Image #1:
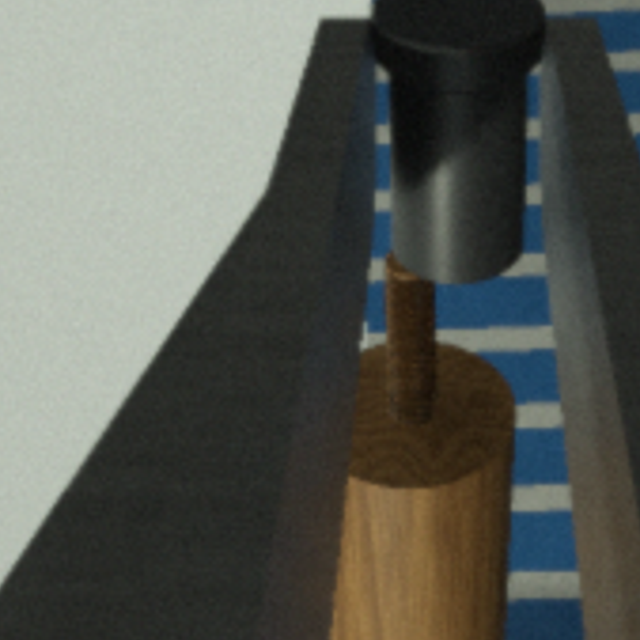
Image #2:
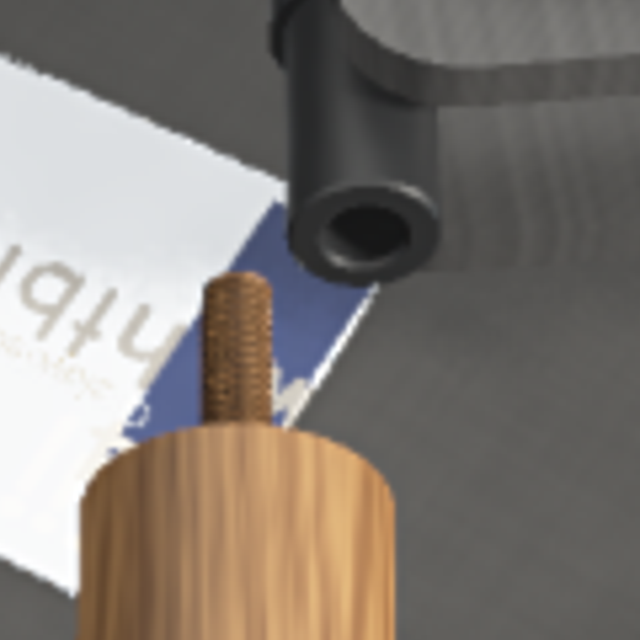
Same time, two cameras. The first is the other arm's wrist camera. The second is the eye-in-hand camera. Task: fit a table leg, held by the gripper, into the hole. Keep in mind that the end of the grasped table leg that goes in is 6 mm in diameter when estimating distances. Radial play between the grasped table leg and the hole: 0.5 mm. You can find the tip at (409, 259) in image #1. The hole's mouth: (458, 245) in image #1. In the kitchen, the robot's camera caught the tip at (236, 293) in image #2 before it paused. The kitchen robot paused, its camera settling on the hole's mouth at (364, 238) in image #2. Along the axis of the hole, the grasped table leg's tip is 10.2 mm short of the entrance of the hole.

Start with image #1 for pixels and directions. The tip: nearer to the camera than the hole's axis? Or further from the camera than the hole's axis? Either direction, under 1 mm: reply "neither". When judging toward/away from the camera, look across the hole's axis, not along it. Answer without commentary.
Further
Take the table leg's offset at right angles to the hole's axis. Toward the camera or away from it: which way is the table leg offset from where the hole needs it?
Away
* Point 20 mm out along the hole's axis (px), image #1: (458, 397)
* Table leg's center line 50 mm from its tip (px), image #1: (415, 581)
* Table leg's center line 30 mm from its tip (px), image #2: (235, 610)
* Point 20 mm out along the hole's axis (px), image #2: (369, 431)
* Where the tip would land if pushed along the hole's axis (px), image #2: (237, 194)
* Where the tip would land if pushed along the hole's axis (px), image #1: (408, 183)
